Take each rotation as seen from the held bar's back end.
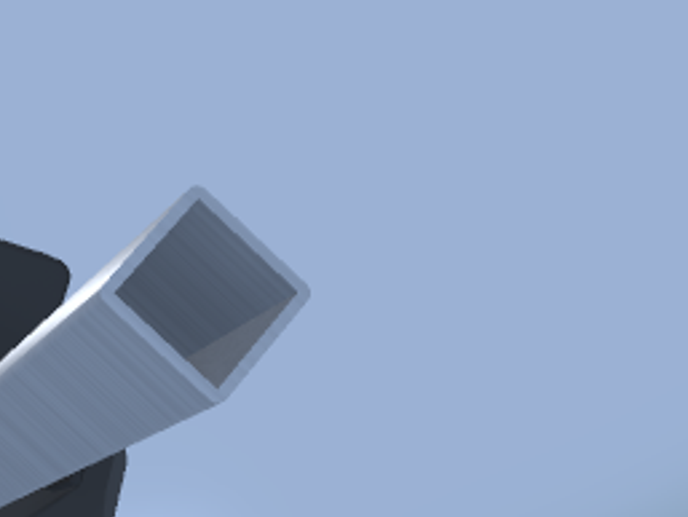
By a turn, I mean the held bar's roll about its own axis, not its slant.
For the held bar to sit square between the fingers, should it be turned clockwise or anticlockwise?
clockwise
